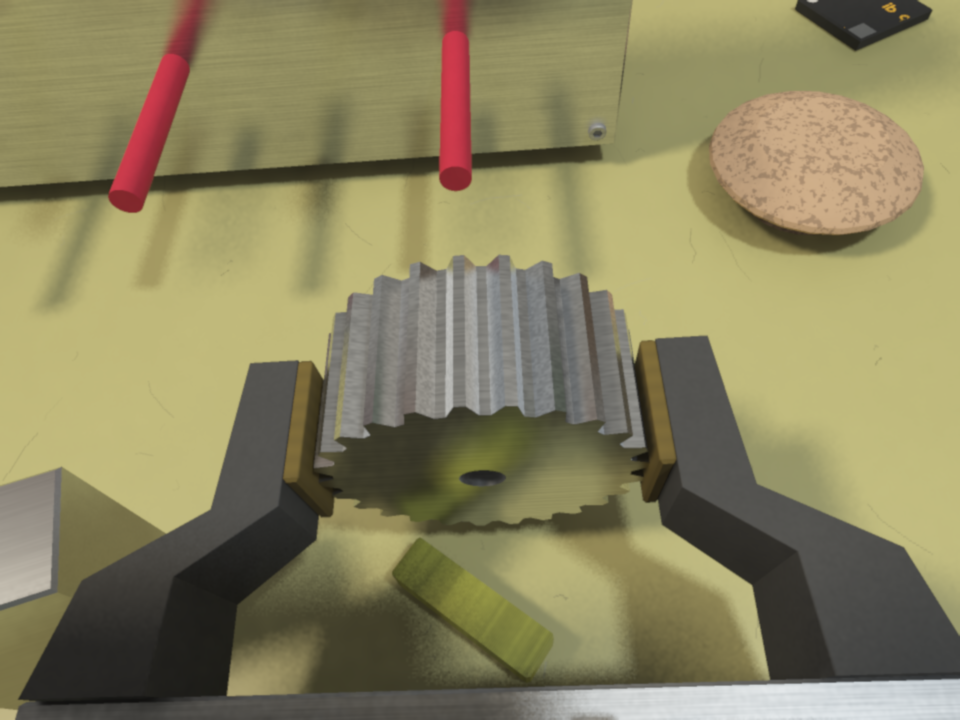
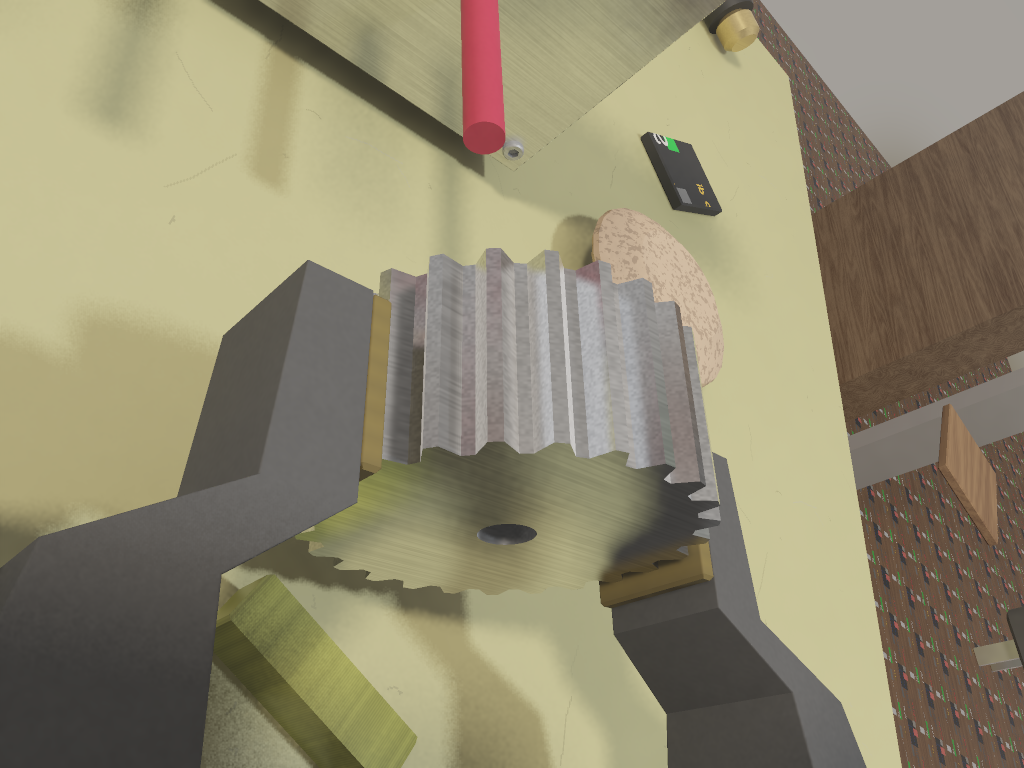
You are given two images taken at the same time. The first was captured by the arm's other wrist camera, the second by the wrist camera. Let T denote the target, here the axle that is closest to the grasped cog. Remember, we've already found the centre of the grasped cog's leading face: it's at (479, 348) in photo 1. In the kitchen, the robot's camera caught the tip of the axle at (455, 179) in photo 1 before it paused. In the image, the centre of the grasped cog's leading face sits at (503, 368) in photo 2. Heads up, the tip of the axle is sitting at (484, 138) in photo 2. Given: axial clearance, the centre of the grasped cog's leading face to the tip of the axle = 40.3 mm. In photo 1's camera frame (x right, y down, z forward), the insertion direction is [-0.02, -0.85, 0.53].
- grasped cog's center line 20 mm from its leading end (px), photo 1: (482, 456)
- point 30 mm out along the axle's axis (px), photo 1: (455, 295)
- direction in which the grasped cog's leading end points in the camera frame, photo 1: [-0.02, -0.86, 0.50]
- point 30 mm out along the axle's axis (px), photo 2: (489, 290)
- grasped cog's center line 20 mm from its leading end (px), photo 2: (506, 506)
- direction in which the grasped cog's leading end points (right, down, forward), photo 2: [-0.02, -0.86, 0.50]
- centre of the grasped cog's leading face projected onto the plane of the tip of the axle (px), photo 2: (494, 158)
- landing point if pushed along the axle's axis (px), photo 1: (475, 185)
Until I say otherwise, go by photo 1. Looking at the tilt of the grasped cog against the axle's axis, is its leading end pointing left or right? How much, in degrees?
0 degrees
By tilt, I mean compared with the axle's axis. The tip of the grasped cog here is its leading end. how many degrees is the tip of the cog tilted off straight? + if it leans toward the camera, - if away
+2°
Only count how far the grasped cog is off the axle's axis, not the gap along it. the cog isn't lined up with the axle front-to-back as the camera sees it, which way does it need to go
forward, toward the camera
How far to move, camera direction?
2 mm toward the camera.
